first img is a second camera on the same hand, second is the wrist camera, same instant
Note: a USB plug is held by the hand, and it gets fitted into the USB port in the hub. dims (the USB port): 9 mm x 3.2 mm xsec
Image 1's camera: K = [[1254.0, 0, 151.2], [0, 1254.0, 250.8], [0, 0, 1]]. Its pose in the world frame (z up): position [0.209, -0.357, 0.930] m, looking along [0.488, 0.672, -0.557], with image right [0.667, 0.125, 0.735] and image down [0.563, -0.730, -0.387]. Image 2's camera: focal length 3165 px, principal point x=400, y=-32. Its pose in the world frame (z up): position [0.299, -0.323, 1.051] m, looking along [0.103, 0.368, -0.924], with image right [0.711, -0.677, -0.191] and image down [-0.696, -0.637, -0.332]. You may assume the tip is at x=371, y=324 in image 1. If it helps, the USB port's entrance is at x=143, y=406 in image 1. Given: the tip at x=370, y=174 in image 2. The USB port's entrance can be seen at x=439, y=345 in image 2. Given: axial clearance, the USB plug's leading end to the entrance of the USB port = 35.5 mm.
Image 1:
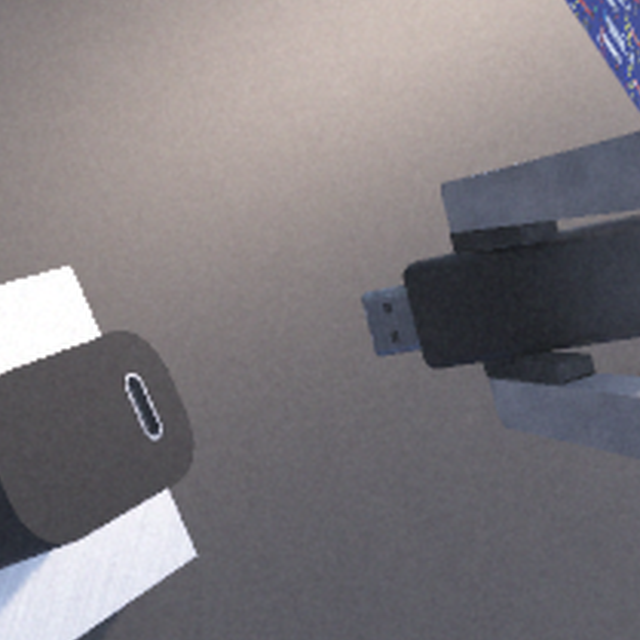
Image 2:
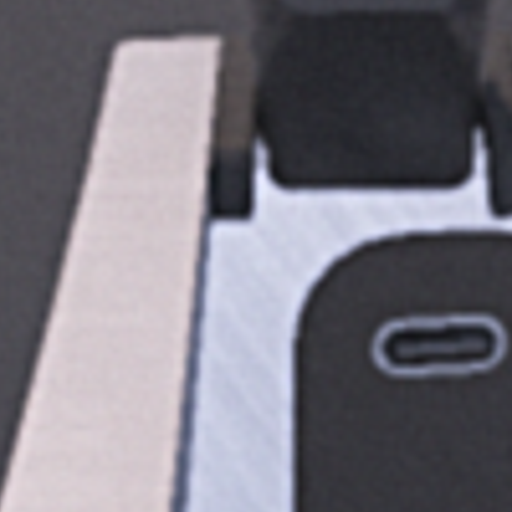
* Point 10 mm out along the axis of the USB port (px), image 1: x=197, y=382
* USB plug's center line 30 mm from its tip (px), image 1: x=613, y=280
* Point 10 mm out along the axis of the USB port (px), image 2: x=414, y=314
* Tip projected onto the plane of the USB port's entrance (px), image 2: x=465, y=303
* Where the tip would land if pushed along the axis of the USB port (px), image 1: x=161, y=414
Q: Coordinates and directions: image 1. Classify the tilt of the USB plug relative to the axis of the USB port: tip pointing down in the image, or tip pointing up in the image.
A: Up
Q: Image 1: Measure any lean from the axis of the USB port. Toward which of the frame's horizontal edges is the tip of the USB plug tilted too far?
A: Toward the top edge
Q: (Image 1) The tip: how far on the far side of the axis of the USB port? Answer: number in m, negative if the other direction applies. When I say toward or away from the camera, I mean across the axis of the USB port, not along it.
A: 0.0031
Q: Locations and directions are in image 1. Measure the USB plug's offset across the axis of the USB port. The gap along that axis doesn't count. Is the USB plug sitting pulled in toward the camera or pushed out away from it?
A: Pushed out away from the camera, 3.1 mm.
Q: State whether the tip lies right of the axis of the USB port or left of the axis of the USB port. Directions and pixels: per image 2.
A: Right
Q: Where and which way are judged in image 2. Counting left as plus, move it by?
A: 2.0 mm
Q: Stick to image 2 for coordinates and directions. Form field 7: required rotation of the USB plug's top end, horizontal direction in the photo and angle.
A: Left, 11°
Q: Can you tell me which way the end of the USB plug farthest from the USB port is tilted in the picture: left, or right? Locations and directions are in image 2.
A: Right
